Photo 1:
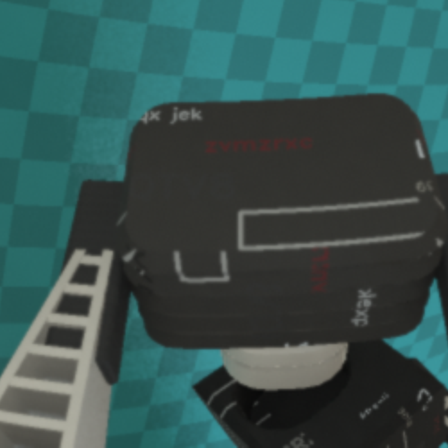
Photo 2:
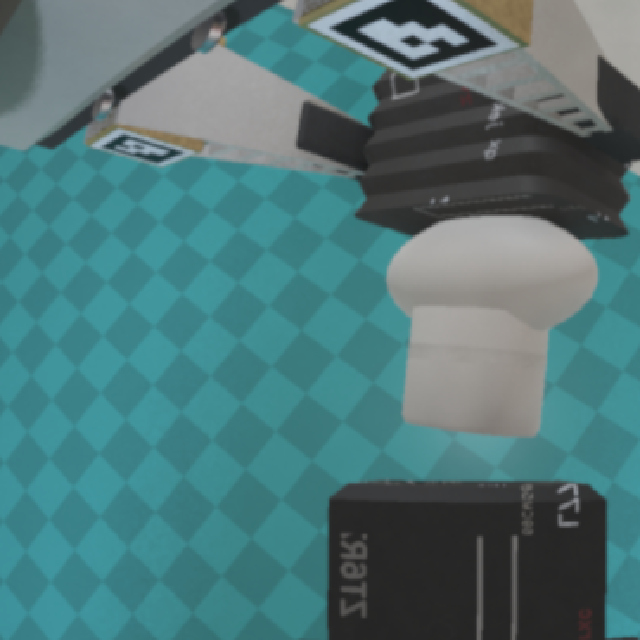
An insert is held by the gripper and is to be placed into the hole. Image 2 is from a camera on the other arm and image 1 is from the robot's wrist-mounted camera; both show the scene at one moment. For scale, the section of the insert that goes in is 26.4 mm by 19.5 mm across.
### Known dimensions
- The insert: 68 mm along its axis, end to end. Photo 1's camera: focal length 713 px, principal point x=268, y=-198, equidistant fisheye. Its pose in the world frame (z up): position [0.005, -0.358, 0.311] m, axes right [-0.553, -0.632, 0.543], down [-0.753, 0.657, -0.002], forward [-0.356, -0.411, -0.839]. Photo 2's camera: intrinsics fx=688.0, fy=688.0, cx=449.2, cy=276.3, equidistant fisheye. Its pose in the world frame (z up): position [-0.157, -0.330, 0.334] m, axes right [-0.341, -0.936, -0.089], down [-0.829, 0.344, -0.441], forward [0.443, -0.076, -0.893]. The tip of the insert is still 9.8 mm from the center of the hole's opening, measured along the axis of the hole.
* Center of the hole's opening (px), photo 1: x=291, y=379
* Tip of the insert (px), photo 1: x=283, y=352
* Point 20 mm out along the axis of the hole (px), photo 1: x=275, y=343
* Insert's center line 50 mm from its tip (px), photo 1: x=280, y=232
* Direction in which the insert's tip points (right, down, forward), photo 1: [0.03, 0.93, 0.37]
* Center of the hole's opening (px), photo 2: x=458, y=482
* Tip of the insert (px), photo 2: x=468, y=428
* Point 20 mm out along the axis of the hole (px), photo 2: x=459, y=371
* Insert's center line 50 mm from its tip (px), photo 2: x=494, y=161
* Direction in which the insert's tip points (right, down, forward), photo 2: [-0.10, 0.98, -0.14]
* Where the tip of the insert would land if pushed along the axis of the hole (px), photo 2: x=468, y=482
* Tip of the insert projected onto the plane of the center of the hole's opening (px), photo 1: x=291, y=369
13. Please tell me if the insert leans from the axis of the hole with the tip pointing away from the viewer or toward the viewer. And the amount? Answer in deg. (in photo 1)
Away, 5°
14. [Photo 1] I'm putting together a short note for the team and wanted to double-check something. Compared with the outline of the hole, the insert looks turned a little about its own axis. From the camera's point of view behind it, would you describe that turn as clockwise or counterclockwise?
Clockwise
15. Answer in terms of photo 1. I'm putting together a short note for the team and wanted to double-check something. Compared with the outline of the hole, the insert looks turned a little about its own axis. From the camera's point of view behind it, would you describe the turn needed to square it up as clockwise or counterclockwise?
Counterclockwise
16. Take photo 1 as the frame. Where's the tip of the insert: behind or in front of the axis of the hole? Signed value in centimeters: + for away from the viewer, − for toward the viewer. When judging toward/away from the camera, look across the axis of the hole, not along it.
0.3
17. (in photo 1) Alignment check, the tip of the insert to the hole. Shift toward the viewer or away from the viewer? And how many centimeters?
Toward, 0.3 cm
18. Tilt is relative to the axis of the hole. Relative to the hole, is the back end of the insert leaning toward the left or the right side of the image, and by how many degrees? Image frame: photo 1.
Toward the right side, 8 degrees
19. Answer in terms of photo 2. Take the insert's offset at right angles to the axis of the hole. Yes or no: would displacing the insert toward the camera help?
Yes
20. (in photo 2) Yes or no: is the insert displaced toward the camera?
No
